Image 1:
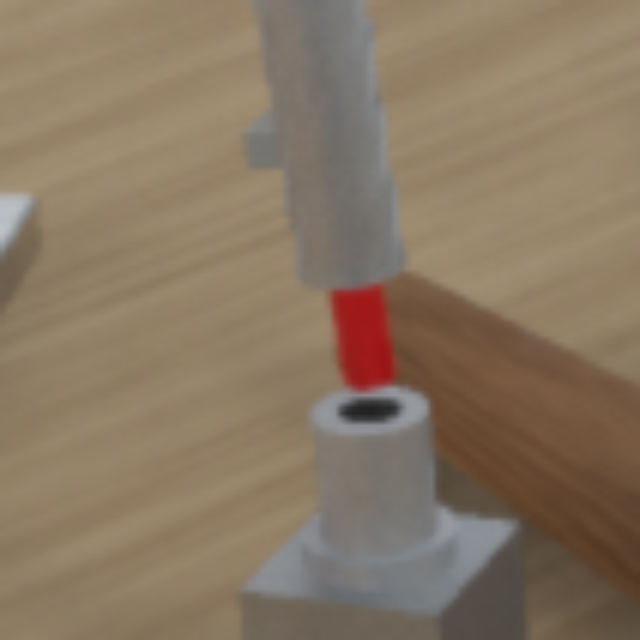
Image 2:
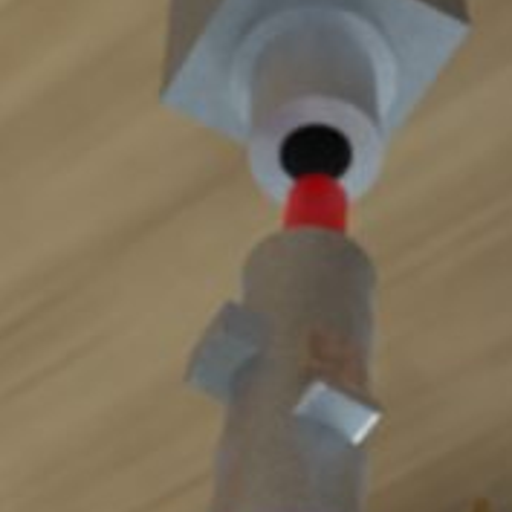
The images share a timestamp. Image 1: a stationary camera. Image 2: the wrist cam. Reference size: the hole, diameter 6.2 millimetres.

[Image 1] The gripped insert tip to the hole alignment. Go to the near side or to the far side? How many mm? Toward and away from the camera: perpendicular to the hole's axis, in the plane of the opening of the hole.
Far side, 2 mm

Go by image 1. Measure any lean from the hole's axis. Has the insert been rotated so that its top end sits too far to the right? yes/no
no
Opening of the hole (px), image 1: (370,410)
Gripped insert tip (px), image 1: (370,380)
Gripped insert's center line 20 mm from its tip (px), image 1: (341,198)
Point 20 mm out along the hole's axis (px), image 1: (356,227)
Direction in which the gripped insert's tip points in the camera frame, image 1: [0.10, 0.91, 0.40]
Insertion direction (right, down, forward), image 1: [0.03, 0.92, 0.38]
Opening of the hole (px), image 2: (315,155)
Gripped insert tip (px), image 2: (317,199)
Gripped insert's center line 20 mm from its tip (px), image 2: (303,338)
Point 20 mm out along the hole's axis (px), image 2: (321,286)
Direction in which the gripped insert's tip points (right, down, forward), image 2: [0.12, -0.56, 0.82]
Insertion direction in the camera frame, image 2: [0.05, -0.56, 0.83]
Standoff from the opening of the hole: 4 mm
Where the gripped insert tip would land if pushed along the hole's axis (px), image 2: (316,174)
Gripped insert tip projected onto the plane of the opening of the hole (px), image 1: (373,418)

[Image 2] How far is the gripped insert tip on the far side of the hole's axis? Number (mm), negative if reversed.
2

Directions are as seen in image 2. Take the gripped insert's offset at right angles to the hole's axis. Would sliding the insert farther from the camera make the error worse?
Yes
